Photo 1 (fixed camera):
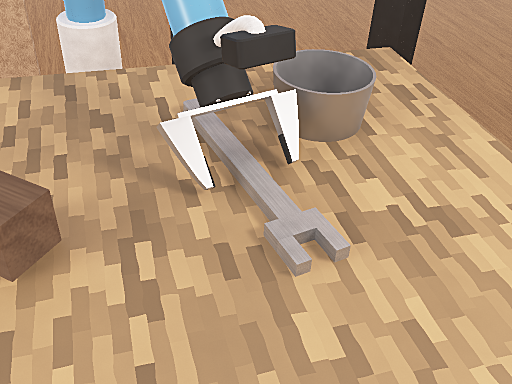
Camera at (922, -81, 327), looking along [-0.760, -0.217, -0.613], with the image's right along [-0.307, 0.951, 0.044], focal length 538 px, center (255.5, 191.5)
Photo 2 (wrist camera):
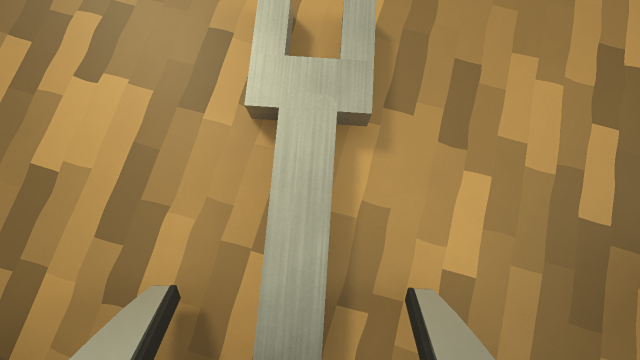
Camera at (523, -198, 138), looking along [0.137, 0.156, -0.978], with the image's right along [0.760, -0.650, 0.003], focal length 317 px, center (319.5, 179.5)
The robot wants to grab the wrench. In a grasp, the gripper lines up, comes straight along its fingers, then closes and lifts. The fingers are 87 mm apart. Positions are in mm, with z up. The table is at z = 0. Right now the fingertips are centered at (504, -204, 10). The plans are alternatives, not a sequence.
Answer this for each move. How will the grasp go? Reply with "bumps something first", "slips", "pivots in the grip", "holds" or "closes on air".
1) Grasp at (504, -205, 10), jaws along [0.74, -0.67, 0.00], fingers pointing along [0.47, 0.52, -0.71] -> holds
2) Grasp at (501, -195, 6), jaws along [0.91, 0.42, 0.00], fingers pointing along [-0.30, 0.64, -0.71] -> bumps something first
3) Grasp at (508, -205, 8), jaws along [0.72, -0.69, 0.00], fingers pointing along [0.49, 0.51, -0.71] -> holds
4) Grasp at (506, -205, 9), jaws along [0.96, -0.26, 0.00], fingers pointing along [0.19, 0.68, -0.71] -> slips
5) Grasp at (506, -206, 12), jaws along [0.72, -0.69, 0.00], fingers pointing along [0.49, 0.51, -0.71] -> holds
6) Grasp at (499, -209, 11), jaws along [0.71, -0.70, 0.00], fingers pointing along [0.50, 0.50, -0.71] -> bumps something first
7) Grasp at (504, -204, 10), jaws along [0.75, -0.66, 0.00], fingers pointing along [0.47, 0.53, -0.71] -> holds
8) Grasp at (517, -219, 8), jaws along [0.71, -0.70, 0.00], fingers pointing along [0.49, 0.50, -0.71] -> holds
